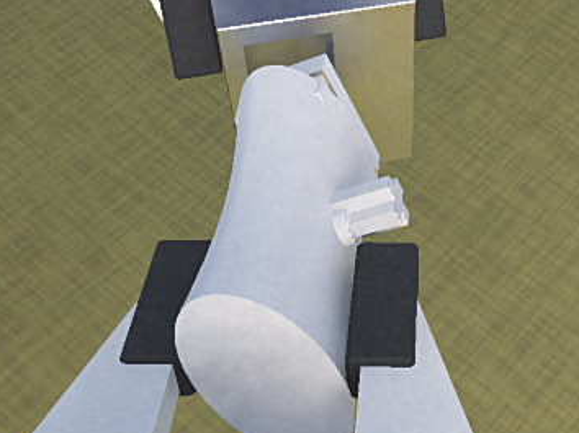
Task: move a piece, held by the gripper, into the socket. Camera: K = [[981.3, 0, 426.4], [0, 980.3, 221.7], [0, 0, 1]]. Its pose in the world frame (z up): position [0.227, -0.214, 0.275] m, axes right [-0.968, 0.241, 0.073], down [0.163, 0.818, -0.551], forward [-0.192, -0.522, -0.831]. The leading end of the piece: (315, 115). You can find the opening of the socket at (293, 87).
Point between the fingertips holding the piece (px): (289, 259)
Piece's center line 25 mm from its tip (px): (297, 216)
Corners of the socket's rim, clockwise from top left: (243, 45), (332, 32), (338, 124), (258, 137)
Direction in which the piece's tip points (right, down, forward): [0.01, -0.66, 0.75]
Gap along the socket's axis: 7 mm
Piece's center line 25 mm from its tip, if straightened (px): (345, 235)
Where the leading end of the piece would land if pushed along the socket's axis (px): (307, 87)

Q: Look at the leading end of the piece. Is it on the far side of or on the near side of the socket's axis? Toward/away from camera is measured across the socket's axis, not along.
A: Far side

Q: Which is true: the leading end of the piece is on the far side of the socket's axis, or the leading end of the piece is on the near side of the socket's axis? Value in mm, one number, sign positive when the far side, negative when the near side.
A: 1

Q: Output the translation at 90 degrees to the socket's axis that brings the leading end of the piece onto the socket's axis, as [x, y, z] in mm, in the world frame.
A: [2.3, 0.0, 0.5]

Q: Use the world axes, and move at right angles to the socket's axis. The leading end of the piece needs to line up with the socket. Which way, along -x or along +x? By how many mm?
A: 2 mm +x

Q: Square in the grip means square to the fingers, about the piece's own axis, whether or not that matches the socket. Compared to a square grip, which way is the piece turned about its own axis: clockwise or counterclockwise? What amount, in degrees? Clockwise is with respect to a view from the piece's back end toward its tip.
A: 22 degrees counterclockwise

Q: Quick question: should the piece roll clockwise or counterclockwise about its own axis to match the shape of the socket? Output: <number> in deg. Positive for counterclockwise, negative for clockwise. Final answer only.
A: -22

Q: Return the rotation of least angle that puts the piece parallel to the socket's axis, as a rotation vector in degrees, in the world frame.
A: [-11, -1, 15]

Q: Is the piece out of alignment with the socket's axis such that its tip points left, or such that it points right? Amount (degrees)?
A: 14 degrees right

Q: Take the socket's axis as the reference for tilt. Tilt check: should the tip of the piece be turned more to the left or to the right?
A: left

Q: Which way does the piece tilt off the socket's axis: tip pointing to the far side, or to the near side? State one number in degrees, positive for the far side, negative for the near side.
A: 13
